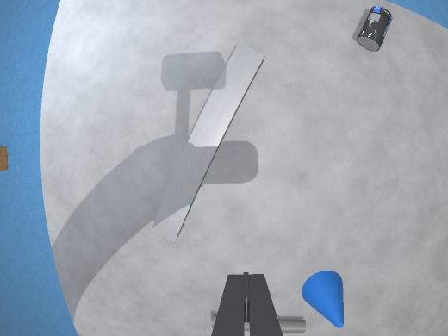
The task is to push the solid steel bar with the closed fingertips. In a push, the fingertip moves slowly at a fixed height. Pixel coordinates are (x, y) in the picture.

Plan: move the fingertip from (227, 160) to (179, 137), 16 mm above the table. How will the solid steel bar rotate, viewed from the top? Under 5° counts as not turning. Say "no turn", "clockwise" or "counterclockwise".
clockwise
